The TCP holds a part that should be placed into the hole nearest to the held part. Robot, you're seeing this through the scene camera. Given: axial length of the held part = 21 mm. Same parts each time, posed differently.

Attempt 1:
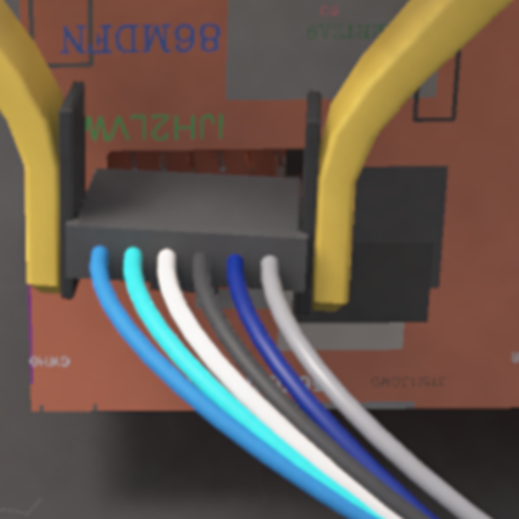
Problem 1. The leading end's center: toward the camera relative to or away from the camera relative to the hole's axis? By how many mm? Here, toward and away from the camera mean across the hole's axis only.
toward, 1 mm

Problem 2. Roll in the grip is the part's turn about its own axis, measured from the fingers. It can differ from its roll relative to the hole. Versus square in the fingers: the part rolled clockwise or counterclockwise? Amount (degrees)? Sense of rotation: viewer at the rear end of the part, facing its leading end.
0.0°

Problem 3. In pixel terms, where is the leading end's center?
(196, 195)

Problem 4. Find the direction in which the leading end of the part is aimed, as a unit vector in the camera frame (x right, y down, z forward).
[0.16, -0.35, 0.92]

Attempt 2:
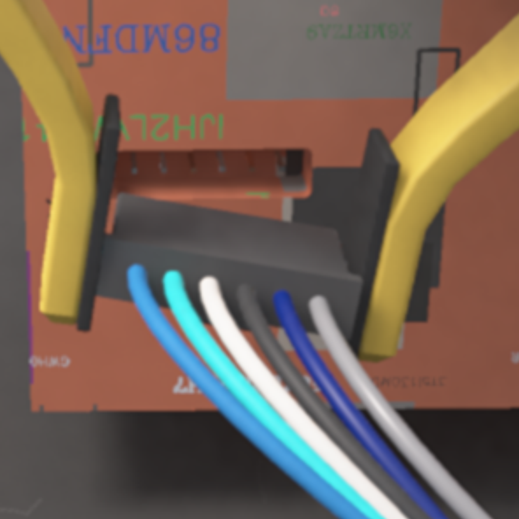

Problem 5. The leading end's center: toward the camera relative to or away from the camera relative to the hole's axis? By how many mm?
0 mm

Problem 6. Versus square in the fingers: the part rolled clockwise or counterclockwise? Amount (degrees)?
clockwise, 1.3°

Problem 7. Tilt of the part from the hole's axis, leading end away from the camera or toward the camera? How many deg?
away, 6.9°

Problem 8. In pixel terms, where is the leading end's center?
(222, 234)

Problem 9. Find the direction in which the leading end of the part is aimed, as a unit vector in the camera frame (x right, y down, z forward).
[0.08, -0.24, 0.97]

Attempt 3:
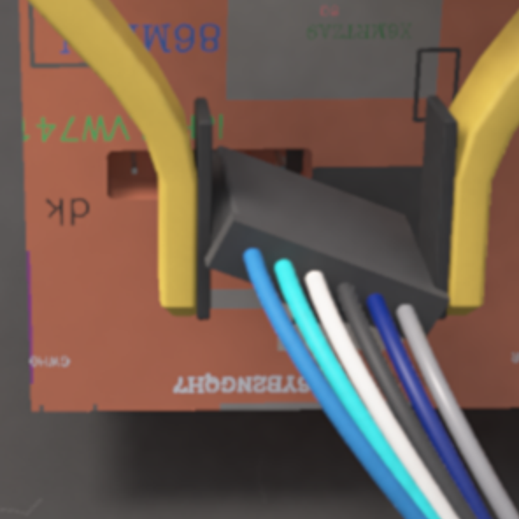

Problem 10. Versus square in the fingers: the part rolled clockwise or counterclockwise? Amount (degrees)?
clockwise, 24.6°

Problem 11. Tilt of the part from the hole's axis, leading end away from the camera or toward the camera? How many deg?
toward, 7.7°

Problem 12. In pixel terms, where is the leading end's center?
(301, 199)

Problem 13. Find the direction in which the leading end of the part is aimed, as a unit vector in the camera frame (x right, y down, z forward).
[-0.02, -0.46, 0.89]

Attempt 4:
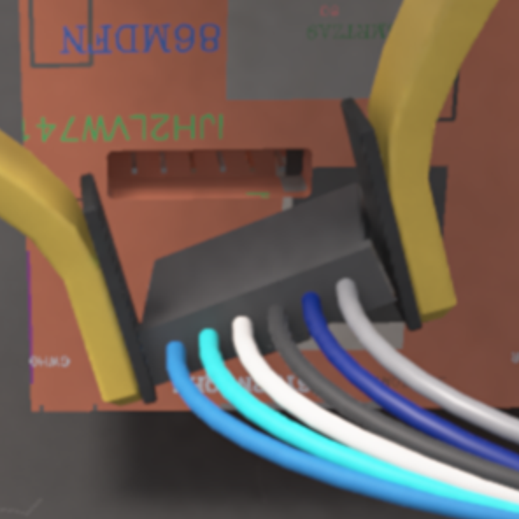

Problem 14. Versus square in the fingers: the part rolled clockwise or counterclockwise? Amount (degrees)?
counterclockwise, 9.7°

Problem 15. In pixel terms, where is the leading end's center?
(263, 243)

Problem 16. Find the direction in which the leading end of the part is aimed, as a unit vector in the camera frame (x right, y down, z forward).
[0.15, -0.35, 0.92]

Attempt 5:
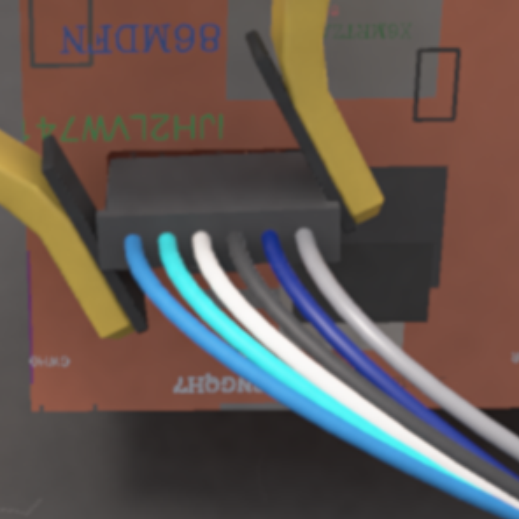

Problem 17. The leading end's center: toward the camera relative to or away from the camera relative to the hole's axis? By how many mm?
toward, 2 mm

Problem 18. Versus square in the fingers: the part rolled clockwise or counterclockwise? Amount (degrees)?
clockwise, 24.7°

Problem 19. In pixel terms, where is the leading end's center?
(214, 177)

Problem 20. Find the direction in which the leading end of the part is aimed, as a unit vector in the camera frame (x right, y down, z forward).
[0.07, -0.35, 0.93]

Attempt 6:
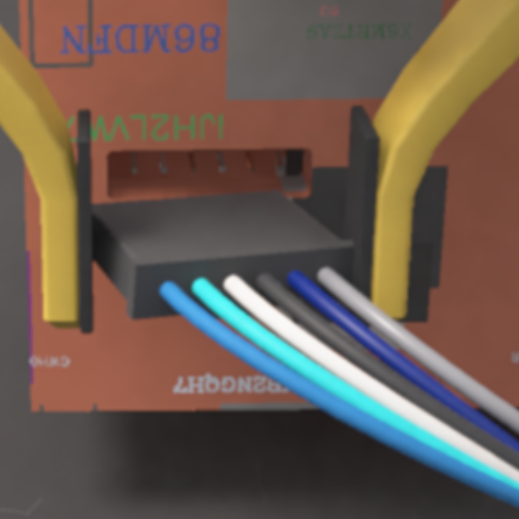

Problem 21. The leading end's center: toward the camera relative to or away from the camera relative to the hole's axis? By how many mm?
away, 1 mm

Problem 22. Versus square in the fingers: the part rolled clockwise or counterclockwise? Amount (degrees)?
clockwise, 4.3°

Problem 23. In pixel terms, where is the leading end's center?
(182, 219)

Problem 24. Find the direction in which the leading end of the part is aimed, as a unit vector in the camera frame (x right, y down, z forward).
[-0.31, -0.32, 0.89]

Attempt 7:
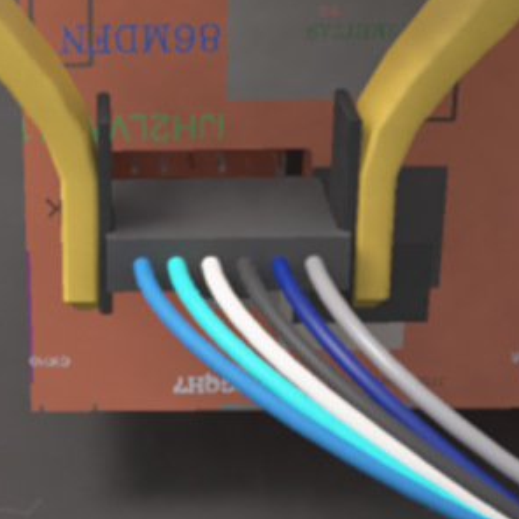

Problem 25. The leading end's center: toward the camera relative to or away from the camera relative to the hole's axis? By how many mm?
0 mm

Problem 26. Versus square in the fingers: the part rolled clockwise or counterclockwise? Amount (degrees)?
0.0°

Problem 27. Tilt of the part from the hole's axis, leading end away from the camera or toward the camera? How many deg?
0.0°

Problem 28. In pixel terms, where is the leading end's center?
(214, 200)

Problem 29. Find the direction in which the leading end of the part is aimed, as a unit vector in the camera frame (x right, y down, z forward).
[0.02, -0.34, 0.94]

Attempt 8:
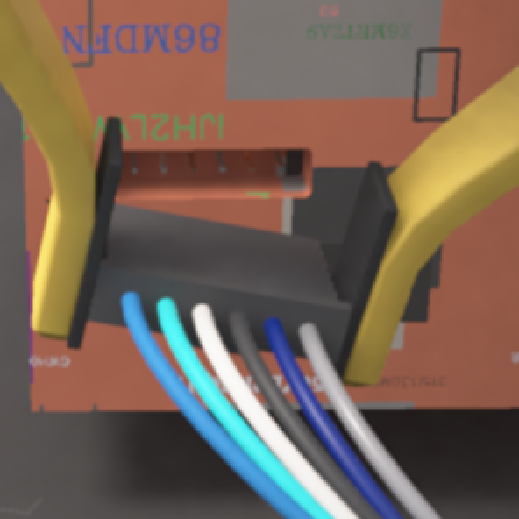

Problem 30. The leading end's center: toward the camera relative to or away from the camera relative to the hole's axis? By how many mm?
away, 1 mm

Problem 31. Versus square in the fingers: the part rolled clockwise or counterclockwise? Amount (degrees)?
clockwise, 0.1°

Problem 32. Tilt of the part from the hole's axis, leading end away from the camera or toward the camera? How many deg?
0.0°

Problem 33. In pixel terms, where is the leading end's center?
(206, 243)

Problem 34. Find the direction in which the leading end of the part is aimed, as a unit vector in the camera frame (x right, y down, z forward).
[0.02, -0.34, 0.94]
